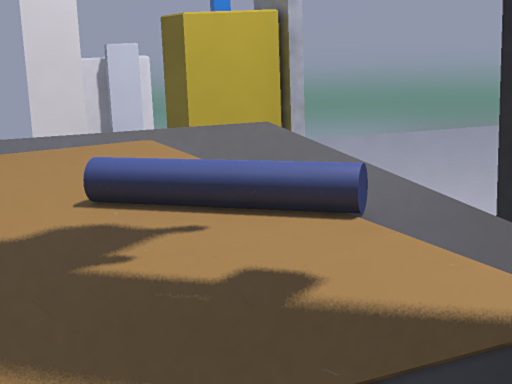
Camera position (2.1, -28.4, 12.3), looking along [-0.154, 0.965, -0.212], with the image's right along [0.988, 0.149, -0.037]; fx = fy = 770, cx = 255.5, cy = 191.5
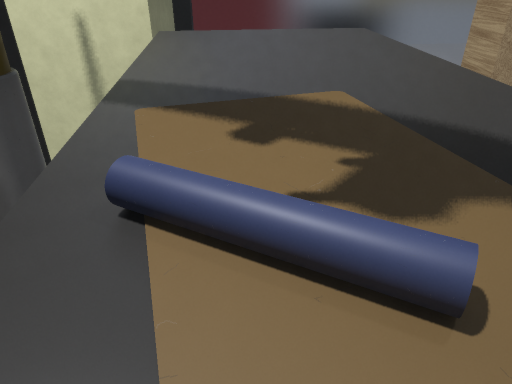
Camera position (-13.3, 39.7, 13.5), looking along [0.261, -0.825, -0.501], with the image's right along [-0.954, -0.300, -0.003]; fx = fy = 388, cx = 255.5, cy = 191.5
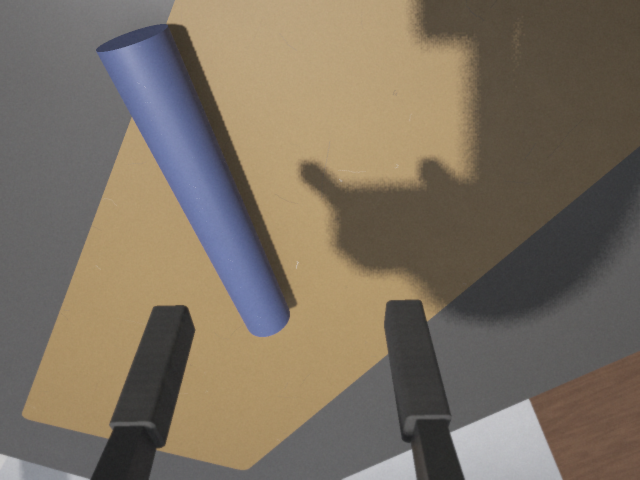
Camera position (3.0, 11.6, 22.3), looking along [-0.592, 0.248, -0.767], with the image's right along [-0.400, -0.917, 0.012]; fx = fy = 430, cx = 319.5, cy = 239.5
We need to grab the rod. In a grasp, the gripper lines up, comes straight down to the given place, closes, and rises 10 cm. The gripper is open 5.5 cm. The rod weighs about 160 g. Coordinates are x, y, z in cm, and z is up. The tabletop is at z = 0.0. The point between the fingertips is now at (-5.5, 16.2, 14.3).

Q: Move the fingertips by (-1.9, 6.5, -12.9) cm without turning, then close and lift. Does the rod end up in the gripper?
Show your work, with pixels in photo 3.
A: Open fingertips: (165, 194) and (260, 191)
Their height above the table: 1.4 cm
Way in: clear.
The fingers overlap it by 2.0 cm from their tips.
Width at the pads: 3.5 cm
Once gripped, the pads press on it about 10° from head-on.
Weight: about 160 g
Center of mass: (217, 212), 1.2 cm horizontally from the middle of where it's gripped
The pads can hold that.
Answer: Yes.

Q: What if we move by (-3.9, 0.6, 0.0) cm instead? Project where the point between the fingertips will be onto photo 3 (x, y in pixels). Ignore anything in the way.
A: (323, 388)

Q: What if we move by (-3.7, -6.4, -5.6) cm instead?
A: (479, 219)

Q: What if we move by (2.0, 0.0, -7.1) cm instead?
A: (273, 140)

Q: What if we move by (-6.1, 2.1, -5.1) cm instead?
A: (310, 321)

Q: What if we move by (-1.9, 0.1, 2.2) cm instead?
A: (313, 422)

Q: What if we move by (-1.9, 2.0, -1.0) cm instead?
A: (259, 341)

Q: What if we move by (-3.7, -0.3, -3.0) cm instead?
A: (341, 310)

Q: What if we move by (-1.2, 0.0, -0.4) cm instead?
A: (305, 328)
